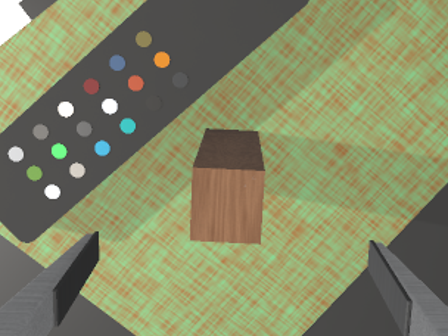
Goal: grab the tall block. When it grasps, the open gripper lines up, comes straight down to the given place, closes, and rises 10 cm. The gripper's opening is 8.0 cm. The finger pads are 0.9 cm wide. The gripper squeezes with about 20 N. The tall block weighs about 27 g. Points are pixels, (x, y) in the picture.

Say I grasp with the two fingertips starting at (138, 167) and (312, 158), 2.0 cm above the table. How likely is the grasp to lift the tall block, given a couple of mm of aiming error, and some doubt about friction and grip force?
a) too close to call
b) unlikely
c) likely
c
